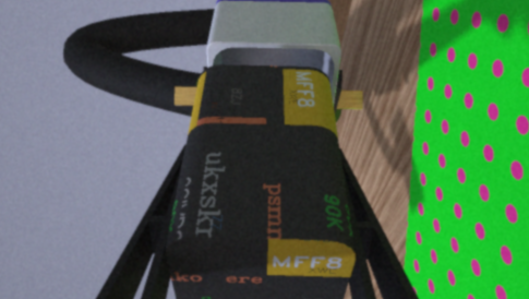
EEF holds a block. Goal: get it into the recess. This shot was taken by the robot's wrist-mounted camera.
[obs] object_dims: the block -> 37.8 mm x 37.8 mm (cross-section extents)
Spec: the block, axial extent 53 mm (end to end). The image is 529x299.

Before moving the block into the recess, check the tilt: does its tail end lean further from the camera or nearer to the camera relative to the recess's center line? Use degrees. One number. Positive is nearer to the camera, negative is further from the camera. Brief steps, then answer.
Leading end at (263, 114)
50 mm back along its center line: (259, 272)
If it were straight, that would be at (259, 265)
The difference has a component of 6.4 px further from the camera
At about 2.48 px/mm, that's 6.4 / 2.48 = 2.6 mm
Its tail end leans asin(2.6 / 50) = 3° that way, so its leading end points nearer to the camera
Answer: -3
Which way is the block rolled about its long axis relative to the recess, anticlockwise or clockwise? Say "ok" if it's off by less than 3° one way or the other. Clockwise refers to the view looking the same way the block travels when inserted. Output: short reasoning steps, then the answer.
Across its leading end, its midline runs from (201, 112) to (325, 115)
Matched to the recess, that would run from (201, 112) to (325, 115)
So it's rolled about 0°
Answer: ok
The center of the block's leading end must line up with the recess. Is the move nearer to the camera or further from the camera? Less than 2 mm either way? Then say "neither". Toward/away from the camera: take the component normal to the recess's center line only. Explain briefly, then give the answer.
Leading end at (263, 114), recess at (272, 96)
Gap along the axis ≈ 13.1 mm
Pushed straight in, it lands at (264, 87)
Its miss has a component of 8.9 px nearer to the camera
Scale that way ≈ 2.37 px/mm
Offset = 8.9 / 2.37 = 3.8 mm
Answer: further
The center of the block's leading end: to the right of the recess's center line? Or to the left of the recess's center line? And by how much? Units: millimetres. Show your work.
Leading end at (263, 114), recess at (272, 96)
Gap along the axis ≈ 13.1 mm
Pushed straight in, it lands at (264, 87)
Its miss has a component of 8.3 px to the left
Scale that way ≈ 3.02 px/mm
Offset = 8.3 / 3.02 = 2.7 mm
Answer: 2.7 mm left
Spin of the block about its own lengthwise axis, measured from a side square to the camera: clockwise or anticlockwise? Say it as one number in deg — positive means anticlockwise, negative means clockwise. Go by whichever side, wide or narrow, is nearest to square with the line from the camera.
0
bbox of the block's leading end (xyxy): [196, 63, 332, 156]
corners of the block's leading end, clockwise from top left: (196, 63), (332, 66), (319, 156), (205, 153)
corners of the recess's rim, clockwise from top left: (211, 46), (336, 49), (324, 139), (217, 137)
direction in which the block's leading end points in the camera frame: [0.02, -0.65, 0.76]
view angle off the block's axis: 44°
